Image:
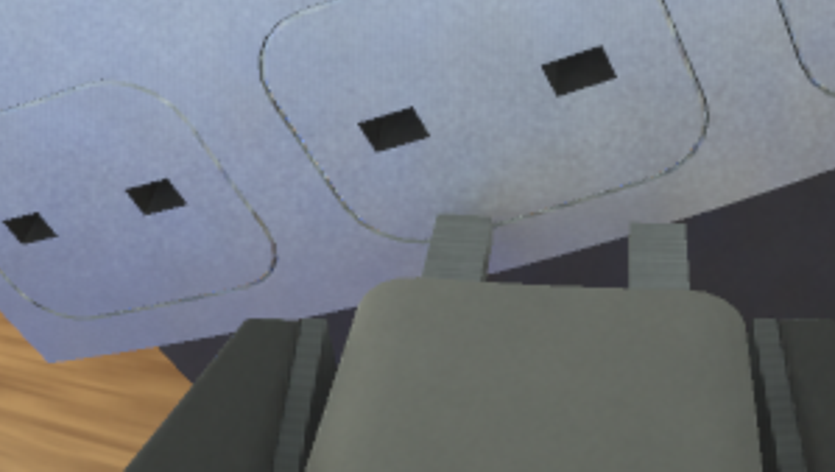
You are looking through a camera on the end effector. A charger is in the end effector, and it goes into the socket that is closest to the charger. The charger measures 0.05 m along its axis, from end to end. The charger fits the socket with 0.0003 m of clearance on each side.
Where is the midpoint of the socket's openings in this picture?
(484, 102)

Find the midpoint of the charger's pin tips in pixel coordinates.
(560, 230)

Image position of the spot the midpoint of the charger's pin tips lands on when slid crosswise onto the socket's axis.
(482, 116)

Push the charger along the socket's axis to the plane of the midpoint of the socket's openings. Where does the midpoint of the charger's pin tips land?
(560, 215)

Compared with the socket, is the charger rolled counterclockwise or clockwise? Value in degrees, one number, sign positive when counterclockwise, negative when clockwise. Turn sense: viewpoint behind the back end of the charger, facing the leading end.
-23

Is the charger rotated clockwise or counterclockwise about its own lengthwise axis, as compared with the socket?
Clockwise

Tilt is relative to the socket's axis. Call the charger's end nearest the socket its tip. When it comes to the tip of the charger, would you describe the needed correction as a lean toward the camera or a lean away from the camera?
Toward

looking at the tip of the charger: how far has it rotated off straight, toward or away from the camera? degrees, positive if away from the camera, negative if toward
+6°

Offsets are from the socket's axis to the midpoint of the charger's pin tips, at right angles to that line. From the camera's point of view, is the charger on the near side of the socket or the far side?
The far side.

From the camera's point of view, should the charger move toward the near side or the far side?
Toward the near side.

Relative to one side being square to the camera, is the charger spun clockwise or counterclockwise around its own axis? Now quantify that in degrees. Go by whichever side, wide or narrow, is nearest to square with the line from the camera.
Counterclockwise, 3 degrees

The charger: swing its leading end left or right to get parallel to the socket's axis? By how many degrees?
Left, 4 degrees

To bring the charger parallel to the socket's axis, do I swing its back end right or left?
Right
